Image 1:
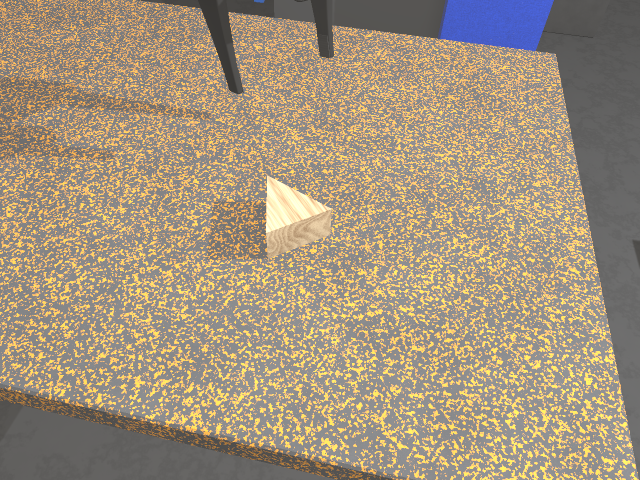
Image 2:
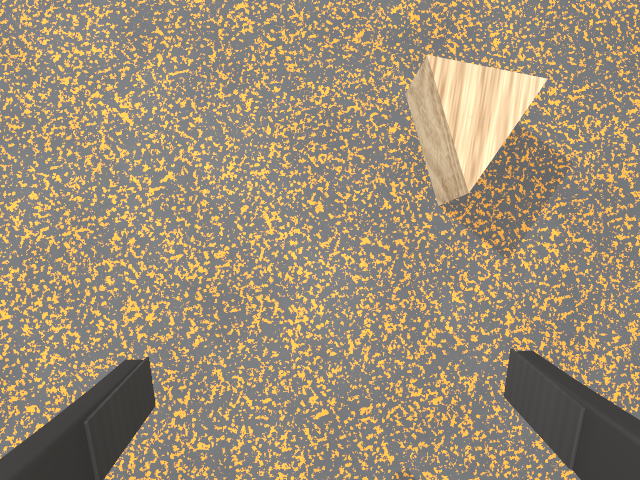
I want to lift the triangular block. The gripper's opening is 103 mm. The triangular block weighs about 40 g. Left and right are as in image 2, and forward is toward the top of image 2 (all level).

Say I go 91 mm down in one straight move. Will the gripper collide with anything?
Yes
